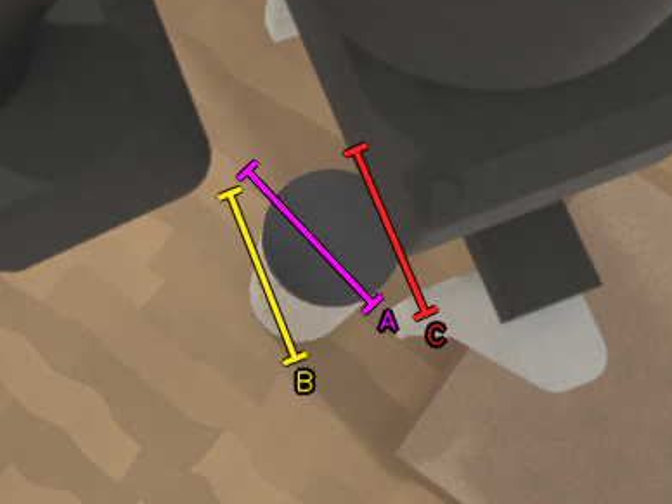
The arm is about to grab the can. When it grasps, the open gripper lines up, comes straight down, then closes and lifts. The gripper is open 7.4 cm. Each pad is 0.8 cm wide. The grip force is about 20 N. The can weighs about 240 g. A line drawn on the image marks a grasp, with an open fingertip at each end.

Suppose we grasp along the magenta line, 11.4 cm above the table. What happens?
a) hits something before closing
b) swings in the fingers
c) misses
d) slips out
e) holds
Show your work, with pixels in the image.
Open fingertips: (247, 170) and (372, 304)
Way in: clear.
The fingers overlap it by 2.0 cm from their tips.
Width at the pads: 5.4 cm
Once gripped, the pads press on it head-on.
Weight: about 240 g
Center of mass: (312, 270), 0.3 cm horizontally from the middle of where it's gripped
The pads can hold that.
Answer: e
